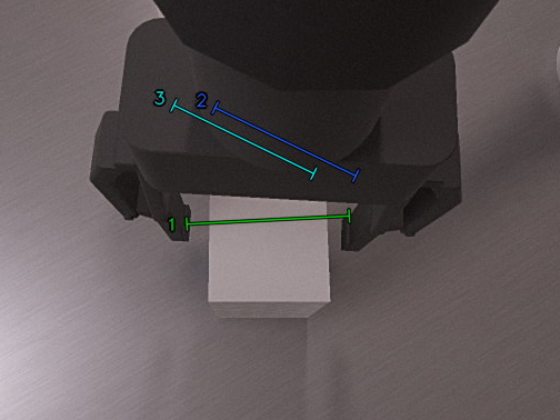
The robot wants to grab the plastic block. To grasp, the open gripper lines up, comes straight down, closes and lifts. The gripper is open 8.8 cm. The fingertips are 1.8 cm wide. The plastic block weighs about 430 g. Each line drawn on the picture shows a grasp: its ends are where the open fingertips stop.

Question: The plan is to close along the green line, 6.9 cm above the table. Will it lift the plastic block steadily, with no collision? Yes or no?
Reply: Yes
